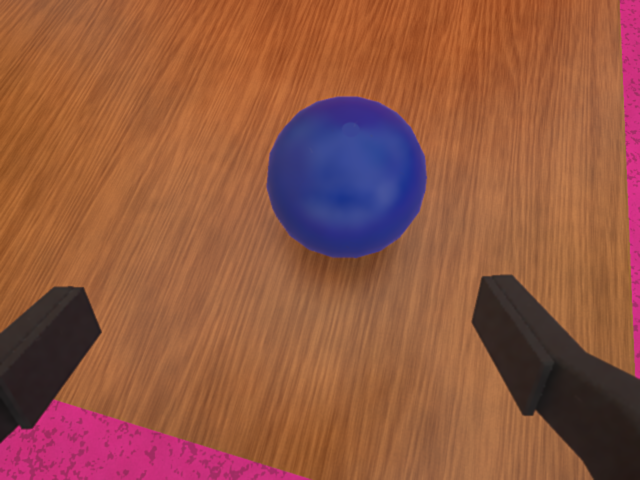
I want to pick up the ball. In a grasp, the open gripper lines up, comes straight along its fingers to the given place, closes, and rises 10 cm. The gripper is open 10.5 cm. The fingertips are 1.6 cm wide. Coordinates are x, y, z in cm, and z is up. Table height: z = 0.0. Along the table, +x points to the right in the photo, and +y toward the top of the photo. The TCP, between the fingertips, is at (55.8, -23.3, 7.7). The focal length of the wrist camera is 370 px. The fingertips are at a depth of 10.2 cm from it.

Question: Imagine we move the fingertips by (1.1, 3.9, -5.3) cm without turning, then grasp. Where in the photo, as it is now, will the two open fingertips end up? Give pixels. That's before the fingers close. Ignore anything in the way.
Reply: (206, 244) and (441, 238)

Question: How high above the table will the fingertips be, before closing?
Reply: 2.4 cm

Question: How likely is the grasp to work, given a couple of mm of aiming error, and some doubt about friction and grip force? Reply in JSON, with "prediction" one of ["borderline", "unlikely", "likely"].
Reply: {"prediction": "unlikely"}

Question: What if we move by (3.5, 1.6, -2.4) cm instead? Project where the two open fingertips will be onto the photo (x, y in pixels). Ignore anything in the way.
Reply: (244, 275) and (543, 267)

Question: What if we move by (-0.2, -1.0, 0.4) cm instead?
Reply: (70, 344) and (480, 333)
